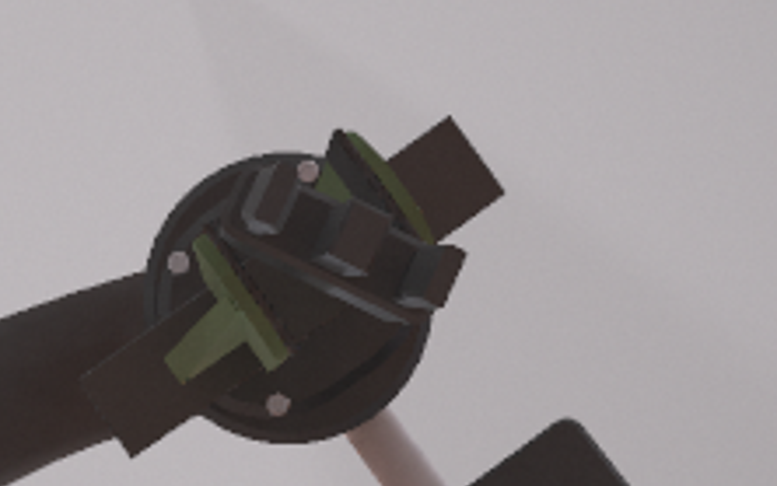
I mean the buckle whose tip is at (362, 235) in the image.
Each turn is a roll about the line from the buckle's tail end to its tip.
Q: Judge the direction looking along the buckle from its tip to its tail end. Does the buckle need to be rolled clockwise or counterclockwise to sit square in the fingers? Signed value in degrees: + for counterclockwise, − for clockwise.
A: -30
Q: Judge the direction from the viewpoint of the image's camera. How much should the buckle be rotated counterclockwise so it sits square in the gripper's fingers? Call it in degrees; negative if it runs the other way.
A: -30
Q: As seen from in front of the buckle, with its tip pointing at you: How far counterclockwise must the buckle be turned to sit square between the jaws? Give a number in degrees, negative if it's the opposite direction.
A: -30
